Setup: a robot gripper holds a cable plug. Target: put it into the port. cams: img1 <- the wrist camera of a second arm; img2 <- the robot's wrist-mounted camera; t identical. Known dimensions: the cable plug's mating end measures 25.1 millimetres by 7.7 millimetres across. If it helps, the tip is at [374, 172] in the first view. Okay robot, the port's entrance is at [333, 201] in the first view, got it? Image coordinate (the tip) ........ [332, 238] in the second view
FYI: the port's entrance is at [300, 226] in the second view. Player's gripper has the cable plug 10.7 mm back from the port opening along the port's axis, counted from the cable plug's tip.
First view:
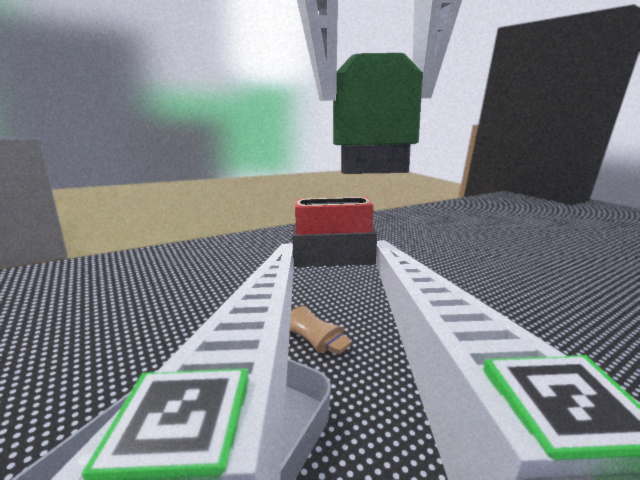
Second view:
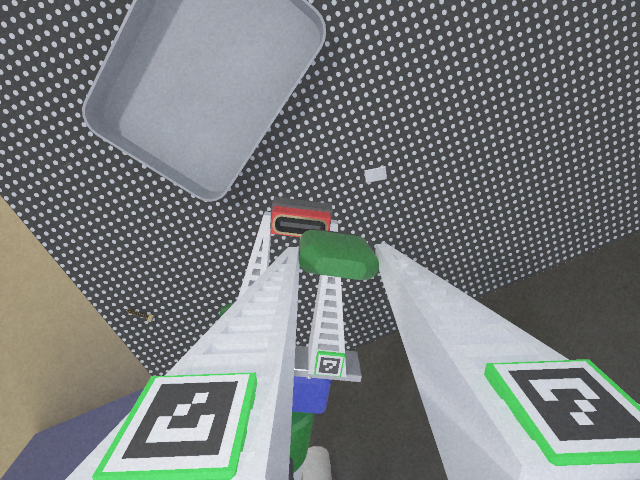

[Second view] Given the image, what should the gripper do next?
Swing the cable plug's back end 5.6° to the far side, pivoting on its tip. Move the cable plug 15.3 mm left and 3.0 mm to the near side. Then guide it straight in.
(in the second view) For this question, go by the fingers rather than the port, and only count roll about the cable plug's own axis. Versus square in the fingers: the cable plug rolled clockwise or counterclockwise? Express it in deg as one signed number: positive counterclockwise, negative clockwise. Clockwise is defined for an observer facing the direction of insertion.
-10.7
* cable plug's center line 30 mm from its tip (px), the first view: [377, 85]
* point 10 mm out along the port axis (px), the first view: [332, 175]
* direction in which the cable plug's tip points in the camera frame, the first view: [0.02, 0.96, 0.27]
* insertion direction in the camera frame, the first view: [0.02, 0.93, 0.36]
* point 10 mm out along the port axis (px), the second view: [299, 233]
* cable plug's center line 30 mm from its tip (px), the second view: [338, 259]
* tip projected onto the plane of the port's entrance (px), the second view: [331, 231]
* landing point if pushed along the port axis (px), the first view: [373, 200]
